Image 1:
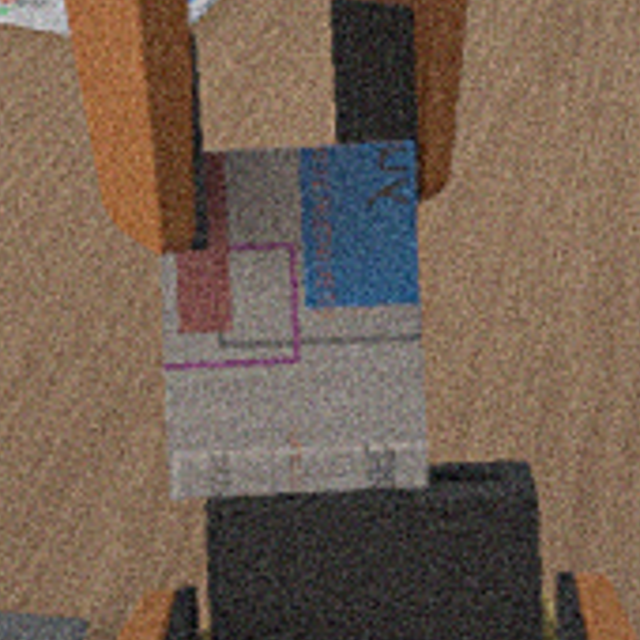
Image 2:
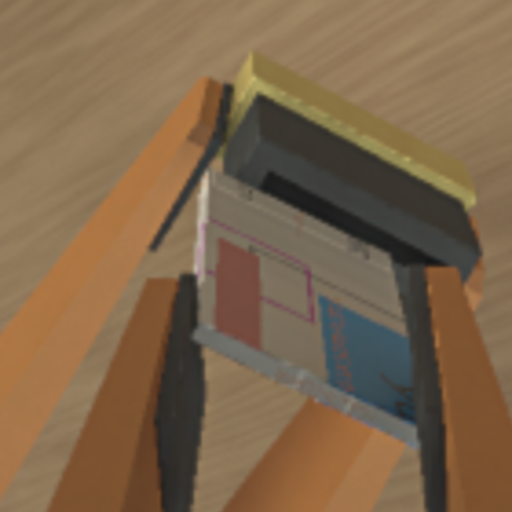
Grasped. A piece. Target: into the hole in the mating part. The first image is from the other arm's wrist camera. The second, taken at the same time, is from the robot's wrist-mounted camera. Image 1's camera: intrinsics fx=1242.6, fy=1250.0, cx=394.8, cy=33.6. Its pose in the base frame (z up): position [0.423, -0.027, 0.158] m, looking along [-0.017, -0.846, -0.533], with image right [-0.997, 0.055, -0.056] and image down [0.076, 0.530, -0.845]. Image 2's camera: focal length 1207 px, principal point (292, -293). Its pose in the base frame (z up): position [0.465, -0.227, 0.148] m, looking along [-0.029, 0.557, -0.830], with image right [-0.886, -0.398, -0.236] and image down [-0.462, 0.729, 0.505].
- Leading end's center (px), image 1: (299, 490)
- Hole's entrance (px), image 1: (372, 480)
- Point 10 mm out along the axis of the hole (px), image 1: (368, 375)
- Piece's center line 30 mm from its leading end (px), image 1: (286, 168)
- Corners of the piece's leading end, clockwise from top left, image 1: (173, 491), (427, 479), (428, 488), (169, 500)
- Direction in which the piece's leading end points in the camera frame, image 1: [0.04, 1.00, 0.01]
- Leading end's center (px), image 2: (295, 218)
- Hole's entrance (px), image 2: (353, 227)
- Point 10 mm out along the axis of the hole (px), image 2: (362, 272)
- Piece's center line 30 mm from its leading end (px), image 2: (309, 373)
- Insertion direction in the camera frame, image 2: [-0.04, -0.06, 1.00]
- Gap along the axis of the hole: 0 mm
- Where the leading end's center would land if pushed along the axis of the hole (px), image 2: (295, 217)
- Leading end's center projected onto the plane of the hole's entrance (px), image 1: (300, 491)
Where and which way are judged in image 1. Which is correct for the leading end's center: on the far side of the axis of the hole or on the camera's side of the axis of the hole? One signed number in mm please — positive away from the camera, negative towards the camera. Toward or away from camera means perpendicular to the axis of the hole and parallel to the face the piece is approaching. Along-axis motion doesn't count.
-2
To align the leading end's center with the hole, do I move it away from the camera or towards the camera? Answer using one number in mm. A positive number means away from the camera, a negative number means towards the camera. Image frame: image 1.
+2
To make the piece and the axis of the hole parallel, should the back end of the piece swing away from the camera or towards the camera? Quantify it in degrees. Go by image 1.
0°
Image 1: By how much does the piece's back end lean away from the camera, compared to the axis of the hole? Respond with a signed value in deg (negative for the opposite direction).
0
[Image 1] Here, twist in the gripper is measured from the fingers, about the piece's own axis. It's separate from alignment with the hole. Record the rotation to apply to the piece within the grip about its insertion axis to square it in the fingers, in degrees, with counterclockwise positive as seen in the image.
+31°
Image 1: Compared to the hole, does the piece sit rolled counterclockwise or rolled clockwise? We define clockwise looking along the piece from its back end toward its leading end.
Counterclockwise
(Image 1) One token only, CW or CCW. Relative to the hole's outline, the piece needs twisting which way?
CW
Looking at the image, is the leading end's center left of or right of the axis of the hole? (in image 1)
Left
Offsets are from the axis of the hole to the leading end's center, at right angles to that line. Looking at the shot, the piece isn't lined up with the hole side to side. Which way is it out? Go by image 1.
Left
